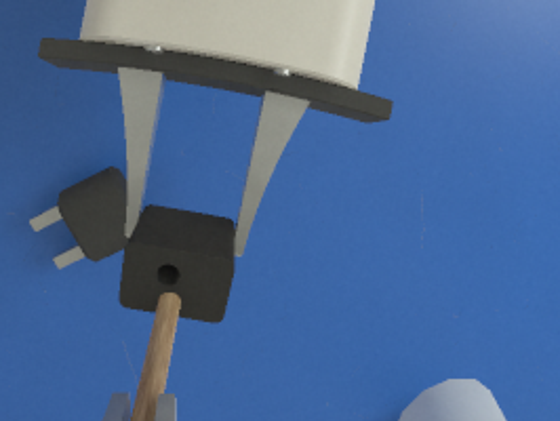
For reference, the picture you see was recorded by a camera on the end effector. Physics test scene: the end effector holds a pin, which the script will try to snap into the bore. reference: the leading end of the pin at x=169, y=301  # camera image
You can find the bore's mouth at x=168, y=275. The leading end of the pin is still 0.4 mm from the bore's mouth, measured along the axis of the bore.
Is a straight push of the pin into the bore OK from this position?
Not yet. Swing the pin's rear end 5.9° closer to the camera, pivoting on its leading end. Shift the pin 2.0 mm left and 7.2 mm closer to the camera. Then push it straight in.
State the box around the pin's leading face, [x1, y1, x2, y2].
[159, 292, 180, 310]
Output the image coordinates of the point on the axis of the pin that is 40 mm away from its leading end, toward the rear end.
x=147, y=406
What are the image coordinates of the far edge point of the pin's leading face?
x=167, y=310
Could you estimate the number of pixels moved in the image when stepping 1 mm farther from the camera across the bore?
3.5
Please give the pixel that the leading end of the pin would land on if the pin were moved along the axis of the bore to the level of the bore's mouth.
x=170, y=300
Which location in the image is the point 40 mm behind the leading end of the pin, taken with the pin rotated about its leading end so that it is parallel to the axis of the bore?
x=150, y=391
